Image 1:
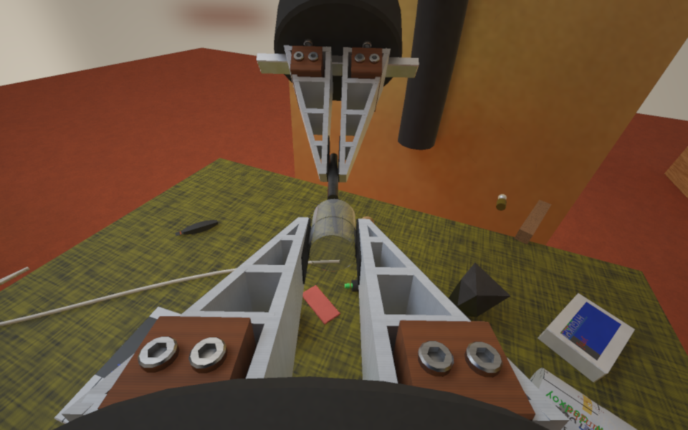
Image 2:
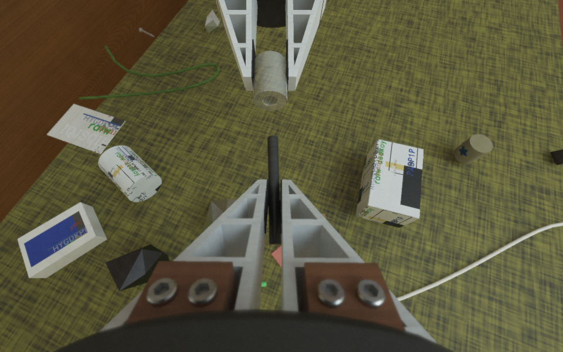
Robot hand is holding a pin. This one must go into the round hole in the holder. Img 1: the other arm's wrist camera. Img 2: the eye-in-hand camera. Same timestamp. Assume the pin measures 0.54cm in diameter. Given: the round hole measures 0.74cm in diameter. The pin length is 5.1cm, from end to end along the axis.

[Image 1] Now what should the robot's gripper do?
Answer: Tilt the pin's tail end 3 degrees further from the camera, pivoting on its tip. Shift the pin 1 mm to the right and 2 mm nearer to the camera. Then push it straight in.
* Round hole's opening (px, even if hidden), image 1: [334, 217]
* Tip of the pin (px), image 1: [332, 198]
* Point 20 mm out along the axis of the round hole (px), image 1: [335, 195]
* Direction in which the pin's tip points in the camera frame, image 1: [0.02, 0.57, -0.82]
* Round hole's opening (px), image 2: [270, 101]
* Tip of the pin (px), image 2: [272, 137]
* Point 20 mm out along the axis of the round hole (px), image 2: [270, 137]
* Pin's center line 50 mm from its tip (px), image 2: [275, 241]
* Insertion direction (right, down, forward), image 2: [-0.01, -0.96, 0.26]
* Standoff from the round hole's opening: 19 mm
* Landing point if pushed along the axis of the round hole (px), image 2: [272, 103]
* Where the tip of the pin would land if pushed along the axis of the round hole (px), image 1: [331, 220]

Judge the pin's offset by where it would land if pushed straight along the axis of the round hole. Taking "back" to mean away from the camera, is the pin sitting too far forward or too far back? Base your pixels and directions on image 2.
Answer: too far back
